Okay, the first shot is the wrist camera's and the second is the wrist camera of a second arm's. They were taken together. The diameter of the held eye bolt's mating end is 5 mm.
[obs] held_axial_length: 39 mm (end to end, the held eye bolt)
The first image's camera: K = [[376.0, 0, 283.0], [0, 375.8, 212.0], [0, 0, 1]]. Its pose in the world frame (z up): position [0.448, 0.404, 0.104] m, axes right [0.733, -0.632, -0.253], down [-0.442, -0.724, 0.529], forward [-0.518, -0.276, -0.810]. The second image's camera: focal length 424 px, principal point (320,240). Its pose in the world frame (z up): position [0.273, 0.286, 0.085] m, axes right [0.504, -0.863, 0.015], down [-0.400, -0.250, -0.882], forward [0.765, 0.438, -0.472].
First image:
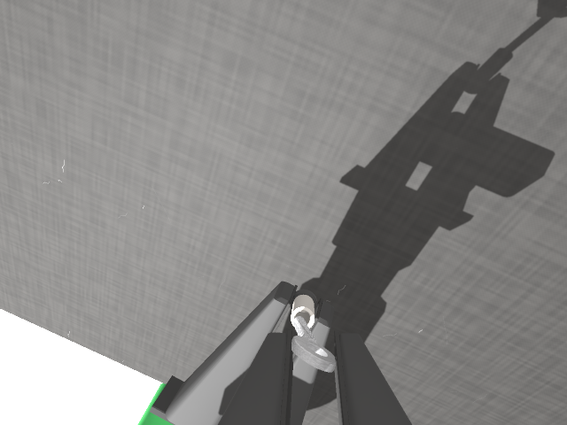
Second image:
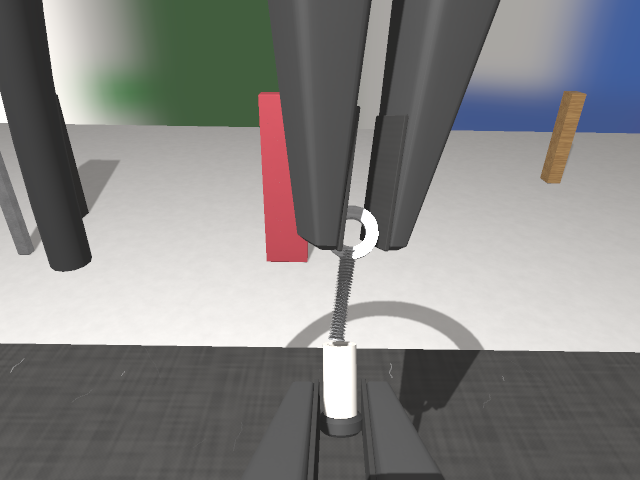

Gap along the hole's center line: 1.3 mm
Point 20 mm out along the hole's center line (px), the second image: (338,273)
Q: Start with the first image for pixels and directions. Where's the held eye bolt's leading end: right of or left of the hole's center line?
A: Left
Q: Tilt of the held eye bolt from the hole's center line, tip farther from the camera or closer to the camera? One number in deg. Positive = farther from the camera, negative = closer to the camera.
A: 2
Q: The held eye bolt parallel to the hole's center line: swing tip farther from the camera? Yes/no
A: No
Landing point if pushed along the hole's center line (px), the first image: (299,320)
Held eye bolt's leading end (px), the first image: (299,321)
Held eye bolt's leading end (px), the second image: (336,340)
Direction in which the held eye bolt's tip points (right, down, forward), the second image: [-0.15, 0.98, -0.15]
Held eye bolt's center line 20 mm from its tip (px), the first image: (307,340)
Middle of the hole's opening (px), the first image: (302,318)
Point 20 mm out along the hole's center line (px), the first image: (301,337)
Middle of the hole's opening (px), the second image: (339,344)
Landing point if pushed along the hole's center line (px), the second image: (336,344)
